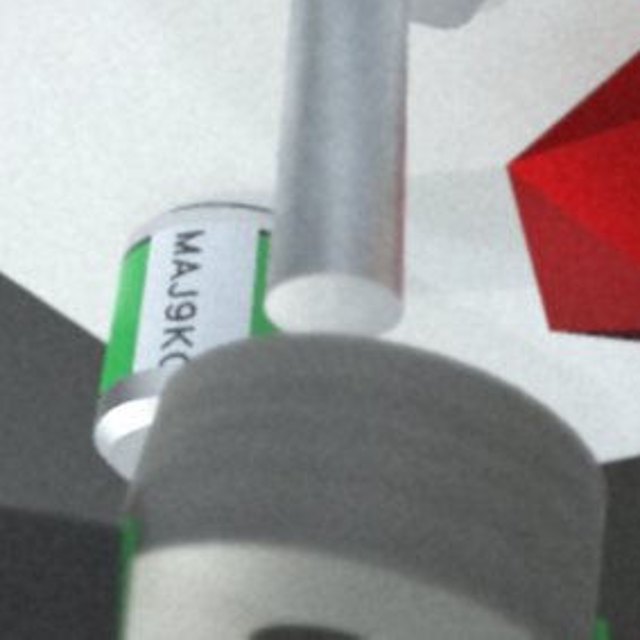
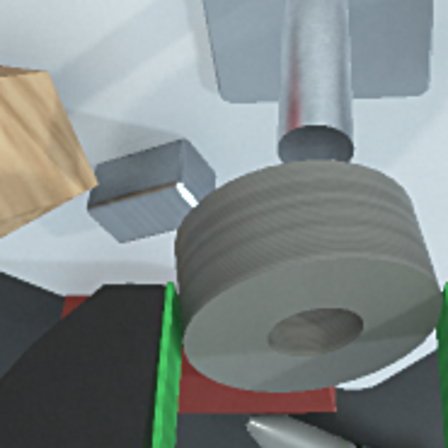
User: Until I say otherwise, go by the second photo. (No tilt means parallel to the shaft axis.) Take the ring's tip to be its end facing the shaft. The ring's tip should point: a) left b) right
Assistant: b
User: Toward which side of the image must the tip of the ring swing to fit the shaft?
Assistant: Right
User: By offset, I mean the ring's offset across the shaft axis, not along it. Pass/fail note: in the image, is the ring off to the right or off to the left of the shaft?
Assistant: Off to the left
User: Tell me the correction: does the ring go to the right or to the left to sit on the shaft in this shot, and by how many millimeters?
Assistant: To the right, 2.3 millimeters
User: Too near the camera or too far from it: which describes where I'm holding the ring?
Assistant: Too far from it.
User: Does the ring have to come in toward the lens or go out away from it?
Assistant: in
